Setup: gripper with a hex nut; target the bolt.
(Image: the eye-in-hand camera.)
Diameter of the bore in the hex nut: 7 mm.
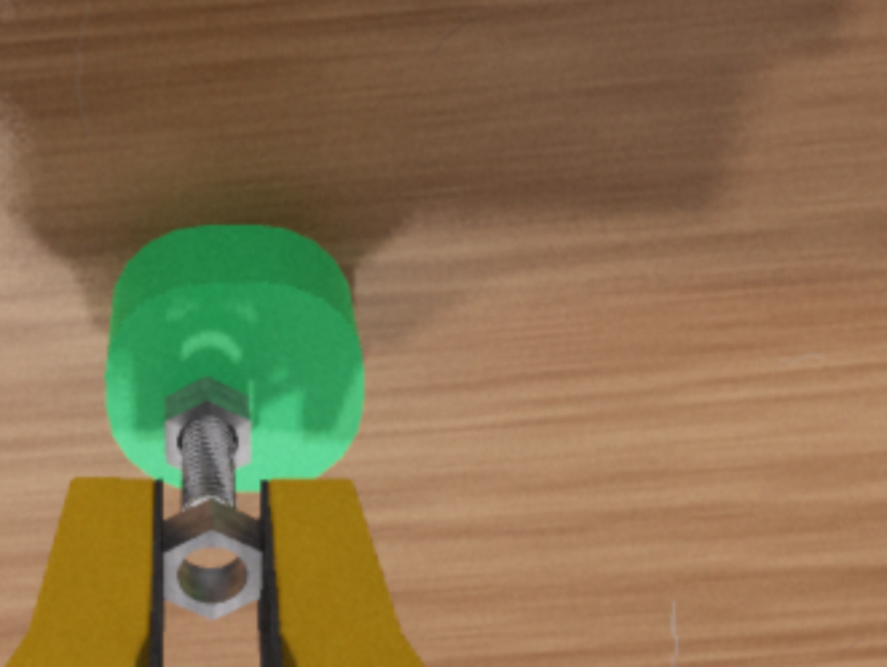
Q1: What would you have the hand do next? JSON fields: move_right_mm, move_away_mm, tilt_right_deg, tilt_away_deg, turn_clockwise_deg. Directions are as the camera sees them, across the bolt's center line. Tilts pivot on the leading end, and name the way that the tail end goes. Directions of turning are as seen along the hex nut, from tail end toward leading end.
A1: {"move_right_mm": -0.1, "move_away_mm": 0.0, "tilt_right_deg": -1, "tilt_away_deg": 0, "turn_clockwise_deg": 0}
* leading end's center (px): (210, 540)
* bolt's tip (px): (209, 520)
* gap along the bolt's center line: 3.0 mm
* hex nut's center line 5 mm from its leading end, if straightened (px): (211, 574)
